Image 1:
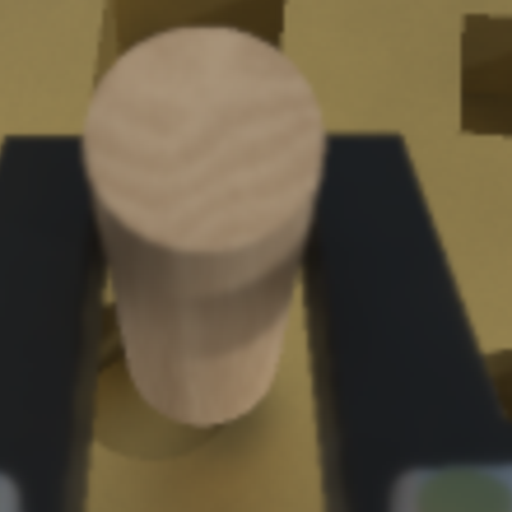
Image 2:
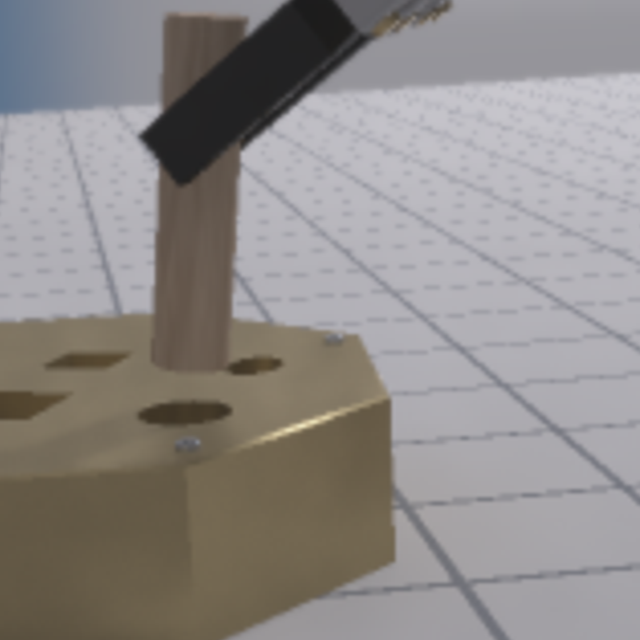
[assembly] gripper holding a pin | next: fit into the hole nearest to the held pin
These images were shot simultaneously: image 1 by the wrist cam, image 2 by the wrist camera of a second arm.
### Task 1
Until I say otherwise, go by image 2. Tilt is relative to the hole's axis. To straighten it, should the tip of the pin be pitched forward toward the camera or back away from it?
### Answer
The tip should be pitched forward toward the camera.
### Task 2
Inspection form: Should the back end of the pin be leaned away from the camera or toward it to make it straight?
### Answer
The back end should be leaned 2° away from the camera.
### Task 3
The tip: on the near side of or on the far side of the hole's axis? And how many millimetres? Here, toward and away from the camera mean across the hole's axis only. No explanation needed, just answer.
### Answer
far side, 4.5 mm
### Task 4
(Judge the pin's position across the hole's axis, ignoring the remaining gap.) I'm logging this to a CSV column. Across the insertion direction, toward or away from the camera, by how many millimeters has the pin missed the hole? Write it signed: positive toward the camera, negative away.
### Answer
-4.5
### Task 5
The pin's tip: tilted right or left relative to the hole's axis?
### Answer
left
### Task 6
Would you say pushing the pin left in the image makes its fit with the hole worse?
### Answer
No
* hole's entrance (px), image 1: (152, 375)
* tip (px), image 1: (202, 351)
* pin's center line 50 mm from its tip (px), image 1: (203, 181)
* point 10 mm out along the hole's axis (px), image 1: (148, 341)
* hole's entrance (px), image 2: (184, 412)
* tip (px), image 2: (190, 363)
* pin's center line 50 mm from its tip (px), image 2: (203, 67)
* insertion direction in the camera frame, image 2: [0.06, 0.96, 0.28]
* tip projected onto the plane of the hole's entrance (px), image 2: (192, 405)
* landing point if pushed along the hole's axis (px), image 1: (203, 376)
